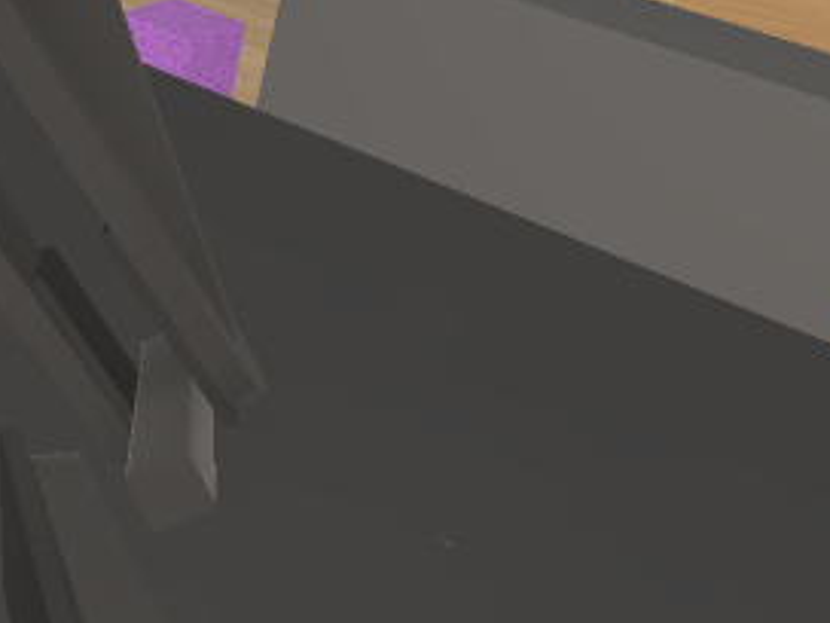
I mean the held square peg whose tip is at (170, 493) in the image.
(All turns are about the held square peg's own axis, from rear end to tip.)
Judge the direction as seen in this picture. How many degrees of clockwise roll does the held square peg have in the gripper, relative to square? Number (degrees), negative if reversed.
6.9

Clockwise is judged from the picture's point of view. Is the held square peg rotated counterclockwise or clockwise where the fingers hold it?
Clockwise
